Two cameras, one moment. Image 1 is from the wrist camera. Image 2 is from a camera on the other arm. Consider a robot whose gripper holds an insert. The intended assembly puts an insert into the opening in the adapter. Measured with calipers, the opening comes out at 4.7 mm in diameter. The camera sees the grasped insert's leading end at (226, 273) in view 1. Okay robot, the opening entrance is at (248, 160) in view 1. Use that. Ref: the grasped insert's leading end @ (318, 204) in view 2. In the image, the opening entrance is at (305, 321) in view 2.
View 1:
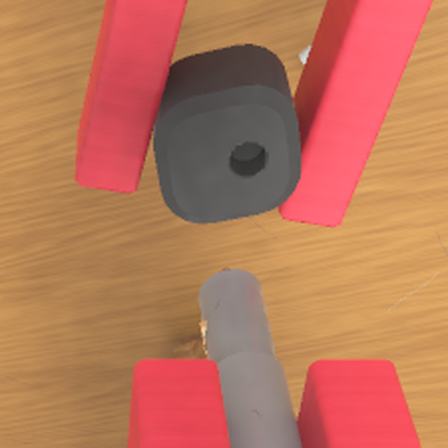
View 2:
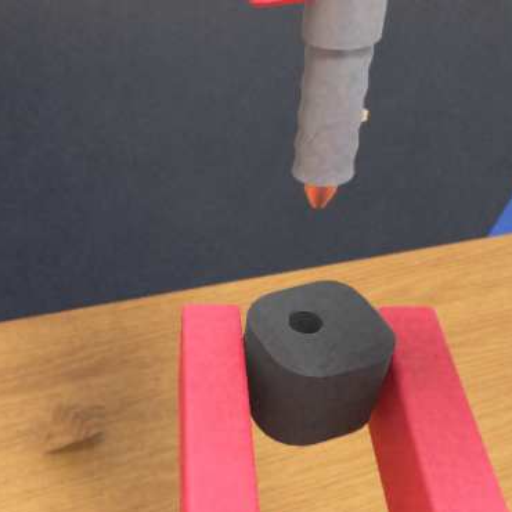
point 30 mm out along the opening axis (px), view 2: (353, 118)
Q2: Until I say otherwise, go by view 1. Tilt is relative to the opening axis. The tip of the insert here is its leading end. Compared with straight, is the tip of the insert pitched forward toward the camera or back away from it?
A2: The tip is pitched forward toward the camera.
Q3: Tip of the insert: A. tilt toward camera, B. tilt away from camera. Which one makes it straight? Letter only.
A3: B
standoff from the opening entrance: 12.0 mm
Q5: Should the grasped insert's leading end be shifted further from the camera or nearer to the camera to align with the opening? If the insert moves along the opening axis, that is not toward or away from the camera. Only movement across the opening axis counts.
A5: nearer
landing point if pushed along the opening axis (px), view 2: (302, 274)
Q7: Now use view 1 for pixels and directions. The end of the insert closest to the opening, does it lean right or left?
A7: It leans left.
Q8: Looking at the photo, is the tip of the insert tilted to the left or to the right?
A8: To the left.
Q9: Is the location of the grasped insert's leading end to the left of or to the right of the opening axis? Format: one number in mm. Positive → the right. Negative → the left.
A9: -4.6
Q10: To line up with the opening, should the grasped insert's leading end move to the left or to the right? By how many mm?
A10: 4.6 mm right
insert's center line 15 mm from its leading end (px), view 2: (332, 96)
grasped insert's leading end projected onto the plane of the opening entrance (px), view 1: (221, 229)
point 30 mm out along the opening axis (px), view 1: (266, 277)
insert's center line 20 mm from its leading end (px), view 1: (243, 369)
